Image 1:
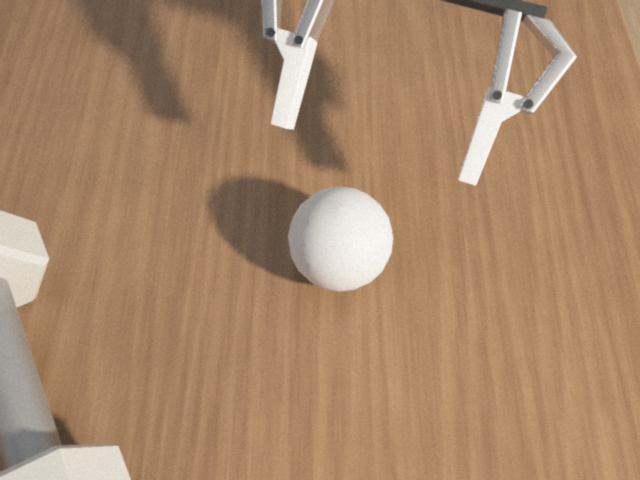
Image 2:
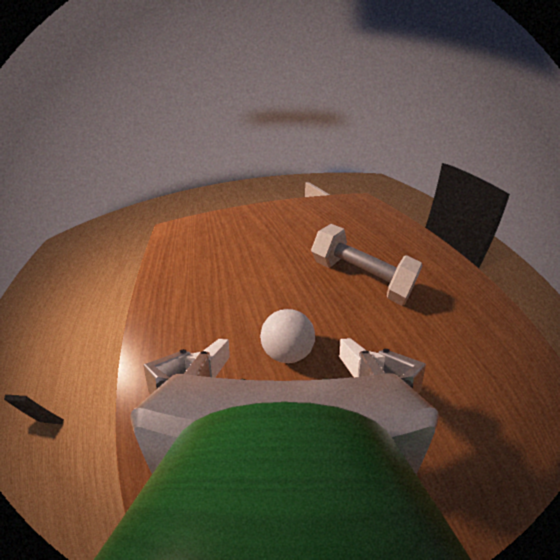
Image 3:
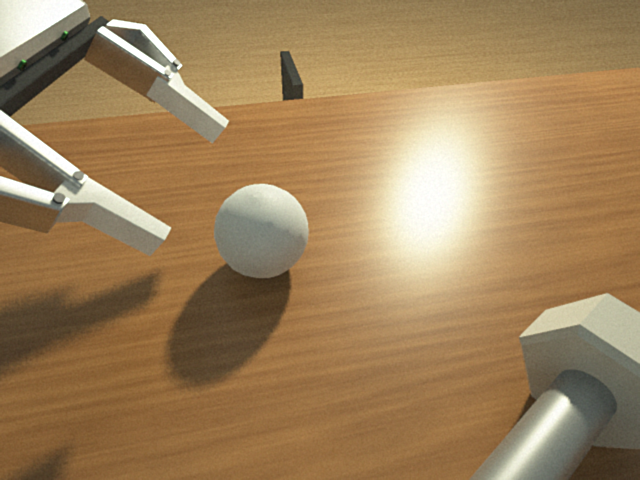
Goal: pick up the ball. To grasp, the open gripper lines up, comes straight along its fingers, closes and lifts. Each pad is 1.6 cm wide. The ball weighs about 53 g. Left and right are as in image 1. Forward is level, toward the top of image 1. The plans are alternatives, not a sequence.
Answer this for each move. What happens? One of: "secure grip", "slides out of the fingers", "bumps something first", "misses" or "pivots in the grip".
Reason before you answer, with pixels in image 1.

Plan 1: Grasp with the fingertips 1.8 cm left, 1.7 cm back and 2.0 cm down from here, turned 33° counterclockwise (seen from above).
Open fingertips: (251, 216) and (418, 187)
Their height above the table: 4.0 cm
Way in: clear.
The fingers overlap it by 0.8 cm from their tips.
They meet a corner or a slope.
That's too steep for friction to hold.
Answer: slides out of the fingers

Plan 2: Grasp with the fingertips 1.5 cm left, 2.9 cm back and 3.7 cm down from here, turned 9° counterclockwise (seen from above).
Open fingertips: (258, 223) and (423, 253)
Their height above the table: 2.3 cm
Way in: clear.
The fingers overlap it by 2.8 cm from their tips.
Width at the pads: 5.4 cm
Once gripped, the pads press on it head-on.
Weight: about 53 g
Center of mass: (340, 239)
The pads can hold that.
Answer: secure grip

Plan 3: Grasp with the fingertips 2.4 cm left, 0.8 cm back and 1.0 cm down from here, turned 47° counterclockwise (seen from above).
Open fingertips: (245, 210) and (400, 147)
Their height above the table: 4.9 cm
Way in: clear.
Between the pads: nothing. They close 0.6 cm short of it.
Answer: misses
